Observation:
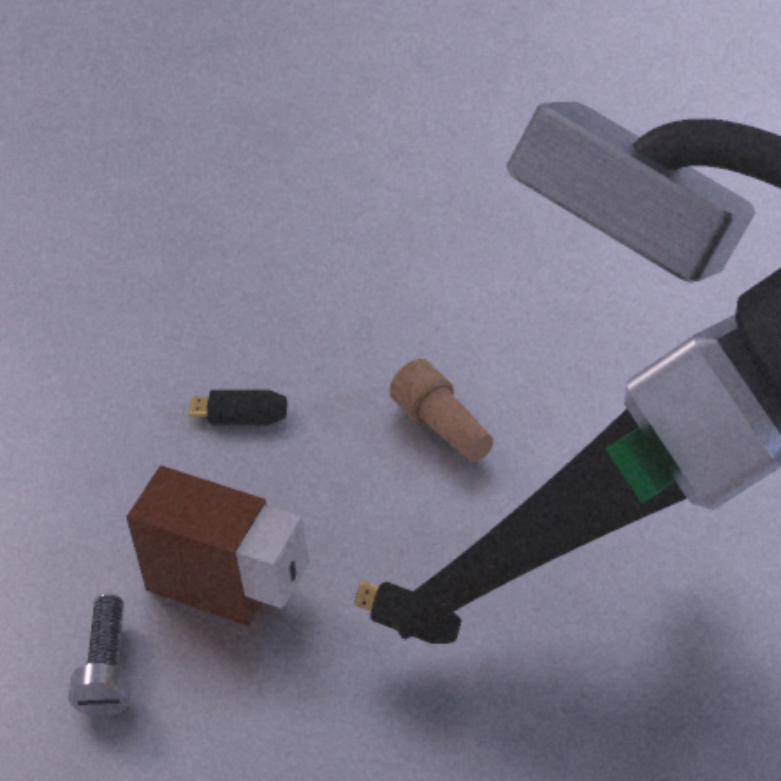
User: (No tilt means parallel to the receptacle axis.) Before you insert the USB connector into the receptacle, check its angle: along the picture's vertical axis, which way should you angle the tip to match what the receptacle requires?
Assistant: Down
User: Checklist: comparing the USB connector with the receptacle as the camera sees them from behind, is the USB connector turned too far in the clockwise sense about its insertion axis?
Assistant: Yes
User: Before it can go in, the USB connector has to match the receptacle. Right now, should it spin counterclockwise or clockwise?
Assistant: counterclockwise
